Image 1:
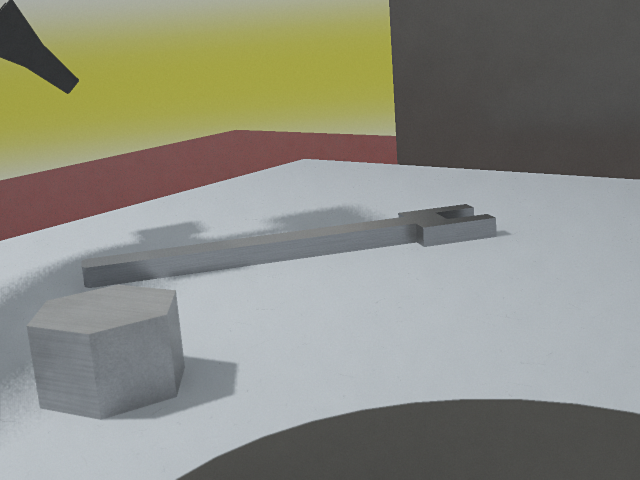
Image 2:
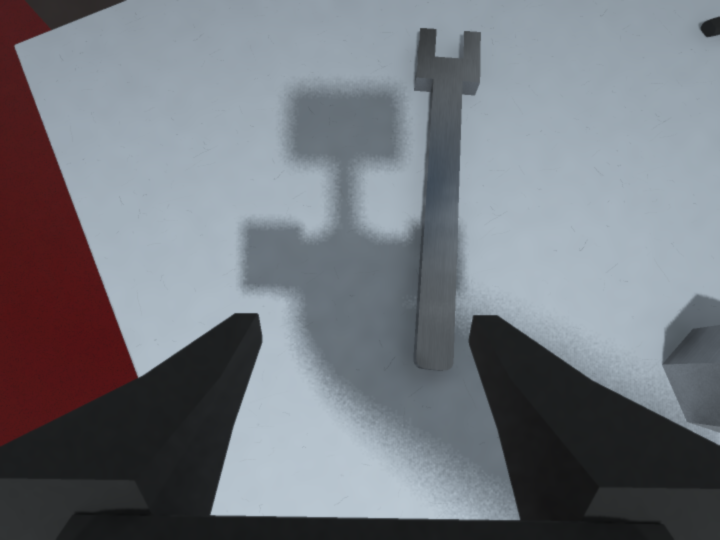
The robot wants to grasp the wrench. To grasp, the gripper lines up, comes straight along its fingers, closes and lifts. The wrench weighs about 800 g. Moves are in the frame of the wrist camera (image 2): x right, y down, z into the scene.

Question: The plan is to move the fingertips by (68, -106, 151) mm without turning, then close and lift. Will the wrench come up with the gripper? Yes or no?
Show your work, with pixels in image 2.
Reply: Open fingertips: (406, 154) and (497, 154)
Their height above the table: 11 mm
Way in: clear.
The fingers overlap it by 9 mm from their tips.
Width at the pads: 24 mm
Once gripped, the pads press on it about 5° from head-on.
Weight: about 800 g
Center of mass: (442, 163)
The pads can hold that.
Answer: Yes

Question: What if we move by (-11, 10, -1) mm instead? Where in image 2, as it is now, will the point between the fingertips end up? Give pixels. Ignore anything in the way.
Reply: (330, 357)

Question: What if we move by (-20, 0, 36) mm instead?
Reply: (317, 313)

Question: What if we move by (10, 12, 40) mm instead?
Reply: (387, 340)

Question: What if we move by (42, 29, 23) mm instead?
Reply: (472, 392)

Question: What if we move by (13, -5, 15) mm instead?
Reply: (401, 307)

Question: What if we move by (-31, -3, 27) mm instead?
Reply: (285, 308)

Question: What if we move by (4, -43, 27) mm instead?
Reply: (374, 209)

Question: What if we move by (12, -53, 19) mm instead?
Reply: (395, 179)
